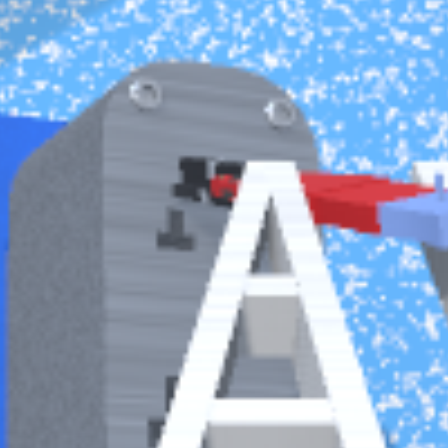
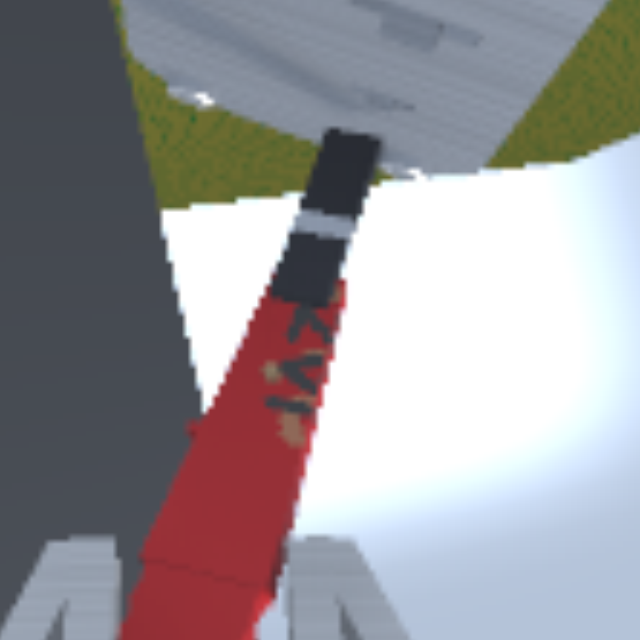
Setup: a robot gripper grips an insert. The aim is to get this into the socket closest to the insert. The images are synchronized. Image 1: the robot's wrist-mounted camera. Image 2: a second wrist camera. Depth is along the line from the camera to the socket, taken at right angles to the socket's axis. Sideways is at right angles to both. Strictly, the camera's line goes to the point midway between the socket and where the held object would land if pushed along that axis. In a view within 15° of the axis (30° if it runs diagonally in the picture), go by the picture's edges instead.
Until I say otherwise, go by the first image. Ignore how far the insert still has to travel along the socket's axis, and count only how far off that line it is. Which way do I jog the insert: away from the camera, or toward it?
toward

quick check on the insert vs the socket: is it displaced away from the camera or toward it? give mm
away from the camera, 4 mm

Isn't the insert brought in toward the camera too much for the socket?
No

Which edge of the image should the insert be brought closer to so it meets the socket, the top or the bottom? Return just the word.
bottom

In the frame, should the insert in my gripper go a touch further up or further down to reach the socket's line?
down

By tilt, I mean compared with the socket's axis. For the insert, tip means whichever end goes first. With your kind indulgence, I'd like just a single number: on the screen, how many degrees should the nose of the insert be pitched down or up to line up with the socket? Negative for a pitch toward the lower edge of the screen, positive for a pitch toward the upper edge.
-17°

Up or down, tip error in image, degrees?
Up 17°

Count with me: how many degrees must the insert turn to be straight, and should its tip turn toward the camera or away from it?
12 degrees, toward the camera.

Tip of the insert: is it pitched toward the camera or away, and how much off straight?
Away, 12°

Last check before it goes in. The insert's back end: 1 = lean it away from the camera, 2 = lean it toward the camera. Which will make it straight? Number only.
1
